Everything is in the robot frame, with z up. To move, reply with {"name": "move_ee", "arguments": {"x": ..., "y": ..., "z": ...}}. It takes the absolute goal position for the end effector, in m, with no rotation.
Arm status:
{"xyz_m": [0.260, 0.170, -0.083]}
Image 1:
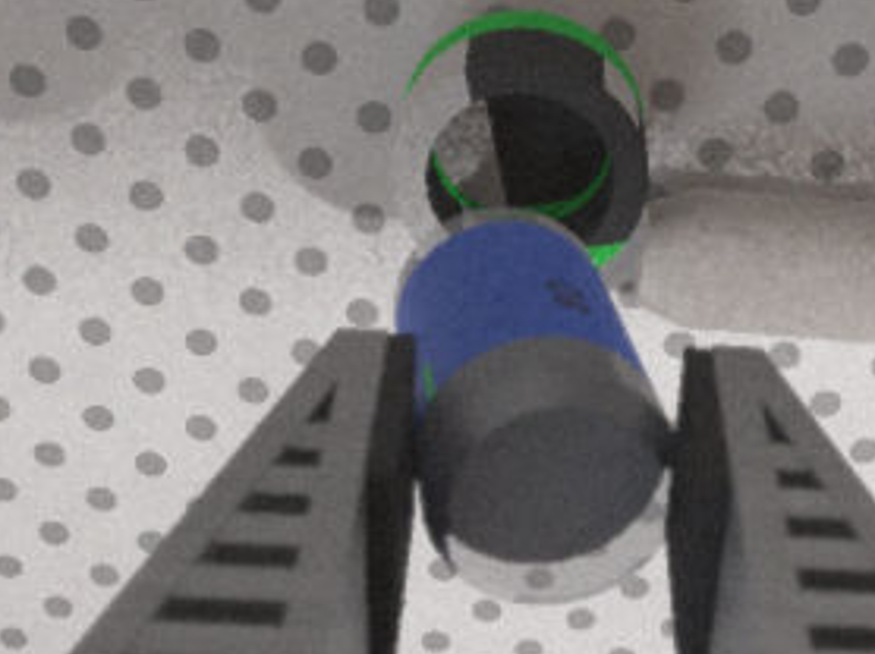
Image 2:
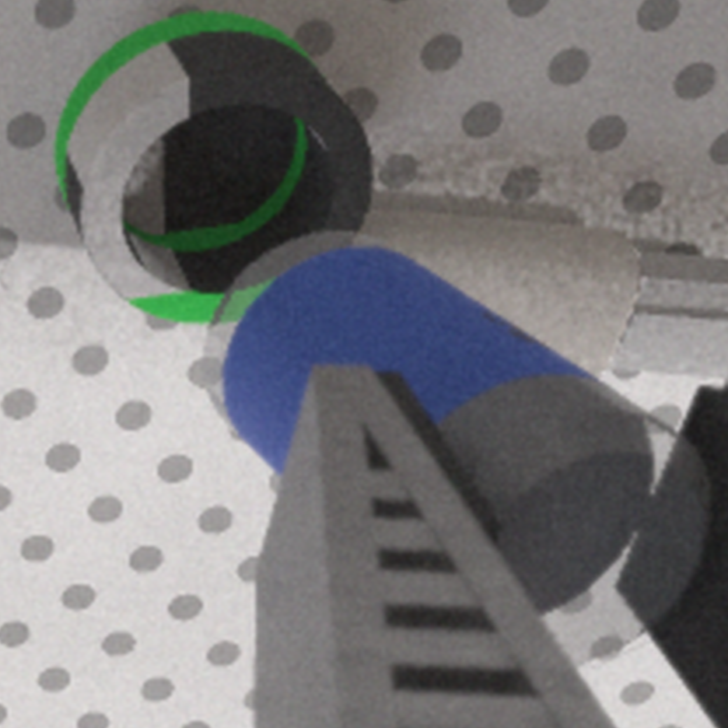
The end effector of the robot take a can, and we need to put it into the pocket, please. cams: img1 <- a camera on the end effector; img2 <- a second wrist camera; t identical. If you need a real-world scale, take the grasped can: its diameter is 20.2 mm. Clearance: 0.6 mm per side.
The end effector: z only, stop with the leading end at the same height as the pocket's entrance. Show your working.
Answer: Now at [0.260, 0.170, -0.083]
Move by [0.000, 0.000, -0.030]
x: 0.260 + 0.000 = 0.260
y: 0.170 + 0.000 = 0.170
z: -0.083 - 0.030 = -0.113
Answer: {"name": "move_ee", "arguments": {"x": 0.260, "y": 0.170, "z": -0.113}}
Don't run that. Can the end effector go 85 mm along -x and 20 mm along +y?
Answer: {"name": "move_ee", "arguments": {"x": 0.175, "y": 0.190, "z": -0.083}}
